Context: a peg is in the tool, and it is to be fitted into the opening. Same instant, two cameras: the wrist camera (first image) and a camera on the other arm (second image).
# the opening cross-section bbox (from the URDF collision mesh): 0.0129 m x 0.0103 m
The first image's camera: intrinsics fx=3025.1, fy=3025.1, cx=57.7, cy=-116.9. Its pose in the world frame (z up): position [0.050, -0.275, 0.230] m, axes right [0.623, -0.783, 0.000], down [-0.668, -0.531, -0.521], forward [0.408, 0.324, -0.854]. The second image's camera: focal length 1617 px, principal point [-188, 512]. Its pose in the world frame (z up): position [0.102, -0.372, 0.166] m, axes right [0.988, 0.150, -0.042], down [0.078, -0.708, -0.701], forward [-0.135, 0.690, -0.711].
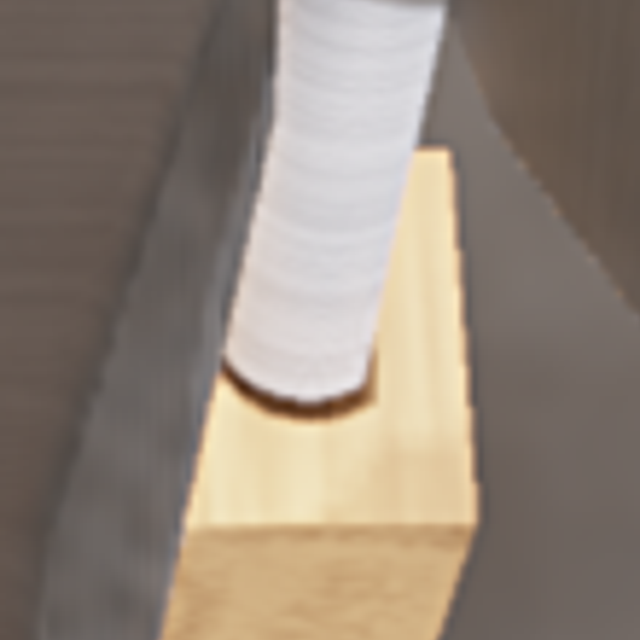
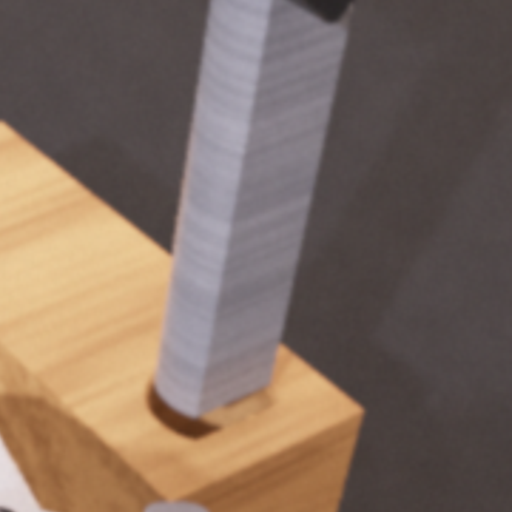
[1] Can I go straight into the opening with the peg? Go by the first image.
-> Yes. It's lined up and straight, so guide it straight in.
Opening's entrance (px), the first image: [306, 322]
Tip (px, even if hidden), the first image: [303, 313]
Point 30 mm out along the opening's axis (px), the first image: [344, 106]
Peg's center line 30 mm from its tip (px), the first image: [341, 91]
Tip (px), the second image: [211, 388]
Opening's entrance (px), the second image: [211, 398]
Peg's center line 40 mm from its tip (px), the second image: [275, 39]
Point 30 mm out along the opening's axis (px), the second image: [254, 153]
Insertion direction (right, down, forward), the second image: [0.04, 0.70, 0.71]
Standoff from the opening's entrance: 1 mm
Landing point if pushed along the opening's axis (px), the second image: [209, 397]
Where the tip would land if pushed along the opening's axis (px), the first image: [302, 321]
